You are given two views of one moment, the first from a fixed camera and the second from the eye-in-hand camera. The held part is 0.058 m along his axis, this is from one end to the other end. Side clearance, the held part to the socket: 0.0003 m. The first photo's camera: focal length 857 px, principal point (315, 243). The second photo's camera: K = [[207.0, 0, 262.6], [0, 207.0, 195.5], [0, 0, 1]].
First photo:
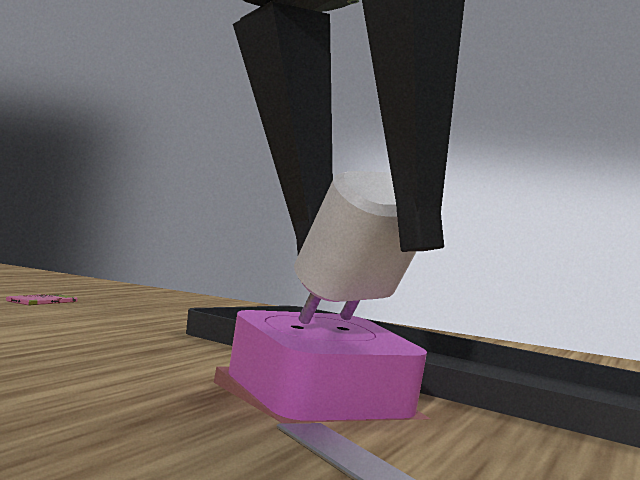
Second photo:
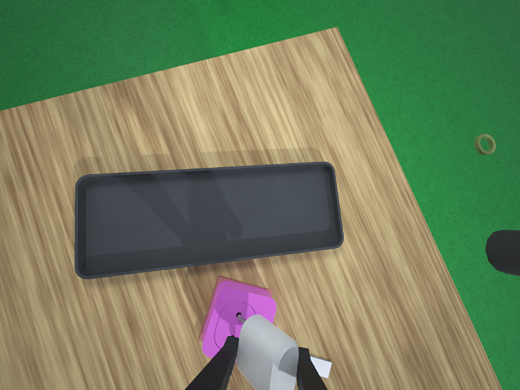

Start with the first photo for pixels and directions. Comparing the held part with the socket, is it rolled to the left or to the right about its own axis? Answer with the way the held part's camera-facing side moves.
right
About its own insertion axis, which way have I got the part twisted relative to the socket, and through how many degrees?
Counterclockwise, through 11 degrees.
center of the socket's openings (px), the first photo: (320, 327)
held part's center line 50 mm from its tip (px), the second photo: (278, 368)
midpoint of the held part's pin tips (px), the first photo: (324, 319)
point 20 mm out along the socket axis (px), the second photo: (238, 340)
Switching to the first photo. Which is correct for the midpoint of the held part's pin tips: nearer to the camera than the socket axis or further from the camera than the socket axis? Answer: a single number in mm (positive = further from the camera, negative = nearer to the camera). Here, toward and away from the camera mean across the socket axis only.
-0.4
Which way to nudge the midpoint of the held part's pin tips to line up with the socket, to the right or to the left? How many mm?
left, 0.9 mm
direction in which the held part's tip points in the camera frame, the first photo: [-0.37, 0.79, 0.50]
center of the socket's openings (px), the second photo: (235, 326)
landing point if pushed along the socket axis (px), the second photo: (236, 326)
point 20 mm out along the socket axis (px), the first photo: (329, 274)
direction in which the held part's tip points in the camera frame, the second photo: [-0.64, -0.04, 0.76]
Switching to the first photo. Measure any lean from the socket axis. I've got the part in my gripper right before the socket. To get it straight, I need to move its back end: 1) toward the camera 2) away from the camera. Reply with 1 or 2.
2
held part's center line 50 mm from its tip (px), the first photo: (380, 207)
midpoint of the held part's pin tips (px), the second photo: (237, 328)
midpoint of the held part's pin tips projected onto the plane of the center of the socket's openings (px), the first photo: (323, 328)
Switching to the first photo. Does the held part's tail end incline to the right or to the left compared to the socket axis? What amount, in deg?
right, 14 deg
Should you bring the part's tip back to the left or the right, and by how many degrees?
The right, 14°
